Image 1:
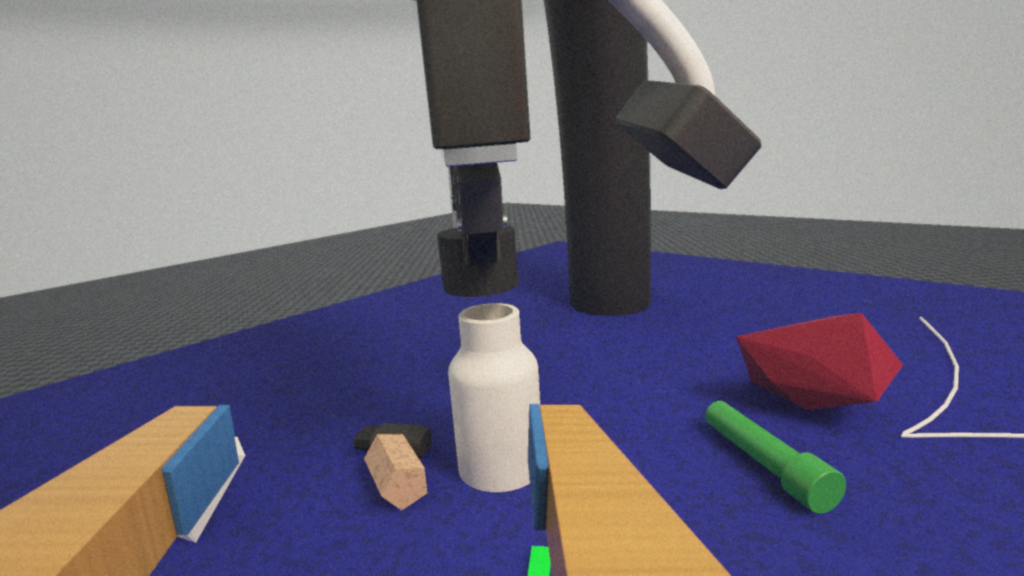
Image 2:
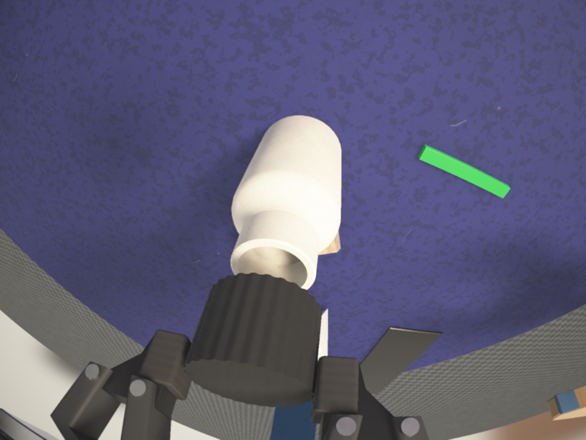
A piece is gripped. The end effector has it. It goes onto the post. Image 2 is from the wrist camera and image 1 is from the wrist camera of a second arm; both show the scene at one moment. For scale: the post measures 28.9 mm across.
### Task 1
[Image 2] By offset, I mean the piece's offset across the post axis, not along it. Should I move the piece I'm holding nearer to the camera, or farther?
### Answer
I should move it nearer.
